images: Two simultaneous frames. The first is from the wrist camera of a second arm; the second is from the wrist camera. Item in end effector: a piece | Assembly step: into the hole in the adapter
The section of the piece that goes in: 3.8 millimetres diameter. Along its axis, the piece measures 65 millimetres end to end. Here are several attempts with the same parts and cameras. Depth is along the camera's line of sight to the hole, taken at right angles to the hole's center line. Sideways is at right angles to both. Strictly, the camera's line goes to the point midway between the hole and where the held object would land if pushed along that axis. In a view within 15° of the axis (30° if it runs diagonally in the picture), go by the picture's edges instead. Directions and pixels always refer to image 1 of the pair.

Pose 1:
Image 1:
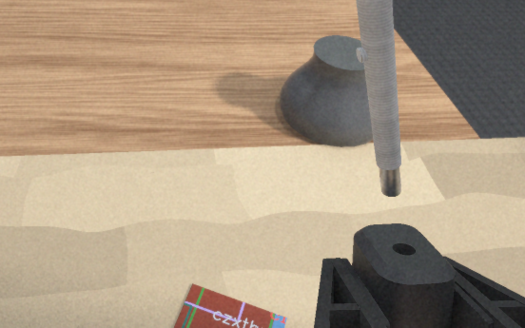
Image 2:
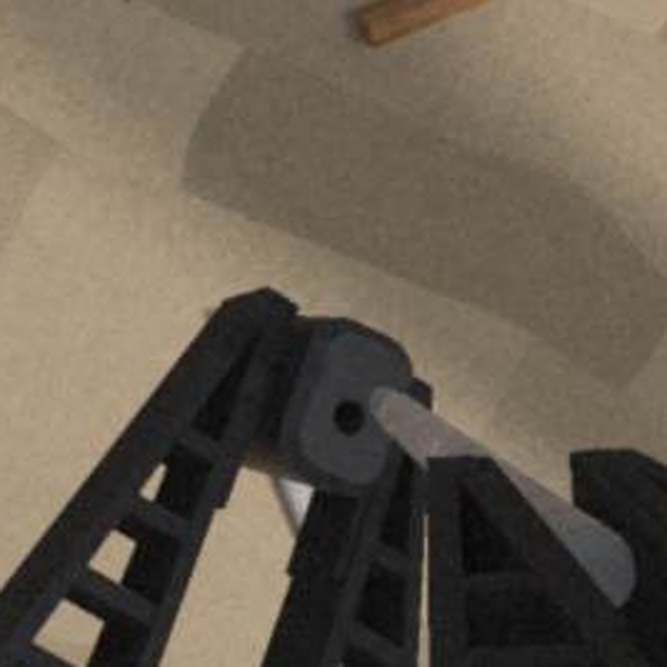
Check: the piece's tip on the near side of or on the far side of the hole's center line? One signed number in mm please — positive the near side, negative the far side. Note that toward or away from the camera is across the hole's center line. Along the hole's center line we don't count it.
0
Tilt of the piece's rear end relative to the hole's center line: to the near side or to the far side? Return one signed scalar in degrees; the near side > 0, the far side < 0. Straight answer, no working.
17

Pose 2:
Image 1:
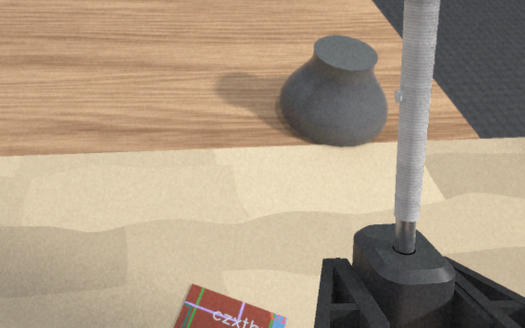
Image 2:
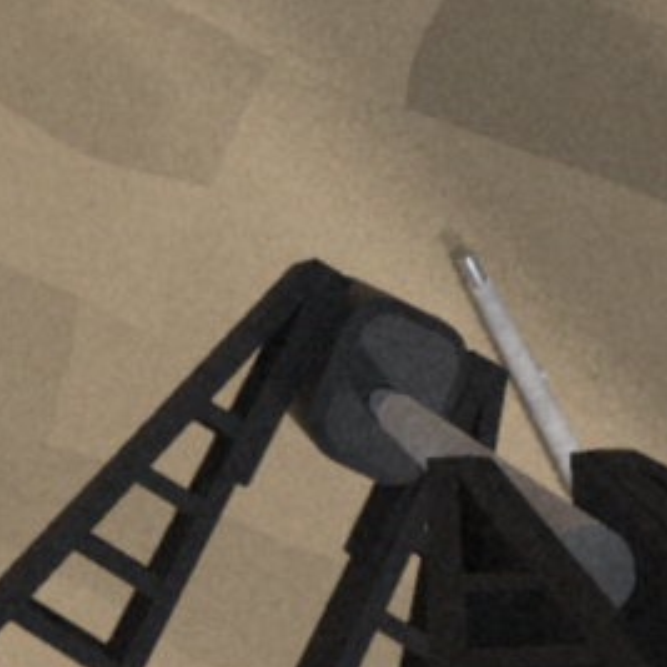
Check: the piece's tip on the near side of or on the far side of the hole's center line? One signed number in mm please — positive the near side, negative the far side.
0
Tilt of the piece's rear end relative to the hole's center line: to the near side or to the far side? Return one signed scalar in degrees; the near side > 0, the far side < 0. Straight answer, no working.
0

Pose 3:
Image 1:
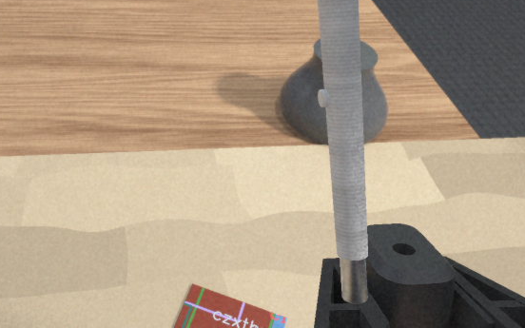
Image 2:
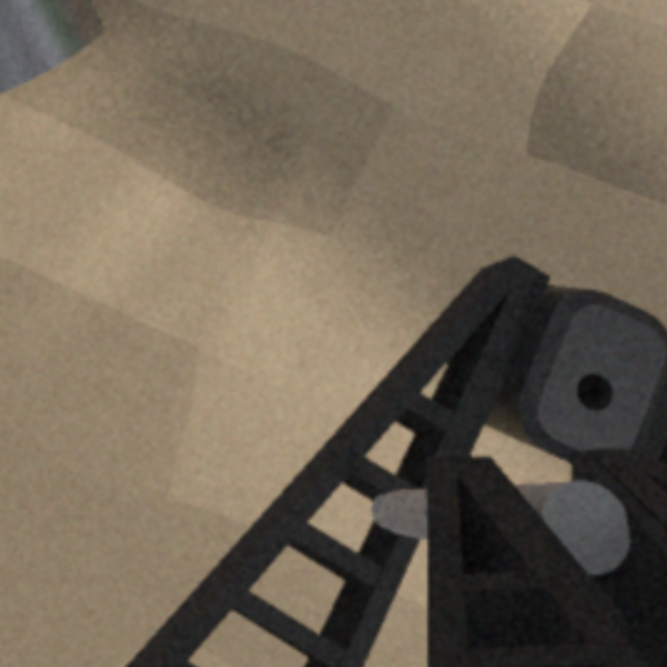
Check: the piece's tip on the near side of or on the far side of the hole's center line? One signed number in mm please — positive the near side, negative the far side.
28
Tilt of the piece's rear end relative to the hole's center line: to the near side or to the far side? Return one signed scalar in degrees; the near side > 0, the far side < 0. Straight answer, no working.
-6

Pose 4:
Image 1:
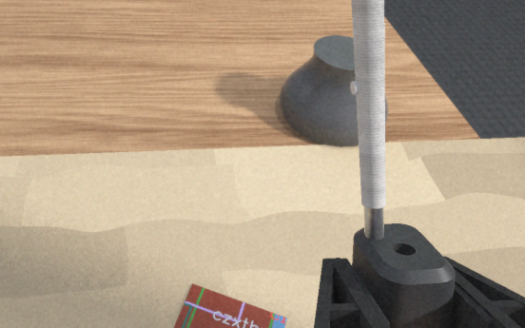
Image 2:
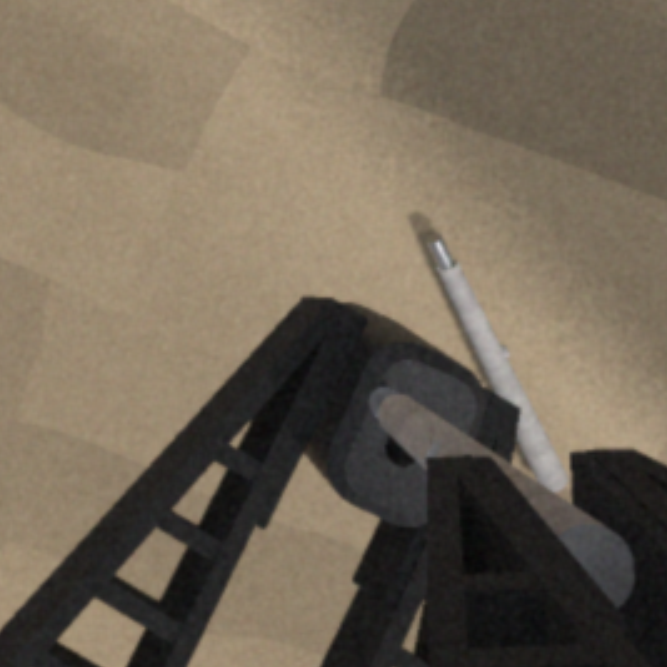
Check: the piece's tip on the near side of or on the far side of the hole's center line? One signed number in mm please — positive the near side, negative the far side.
-2

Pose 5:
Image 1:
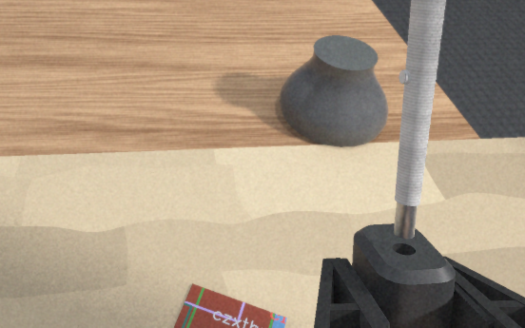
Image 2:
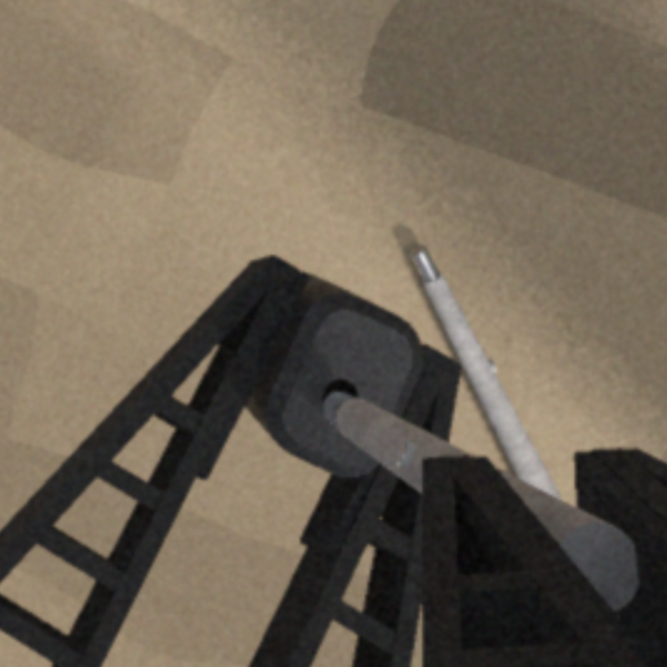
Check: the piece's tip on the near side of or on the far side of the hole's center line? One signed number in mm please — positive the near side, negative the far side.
1
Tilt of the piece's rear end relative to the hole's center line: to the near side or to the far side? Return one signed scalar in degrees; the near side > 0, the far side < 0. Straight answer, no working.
-3
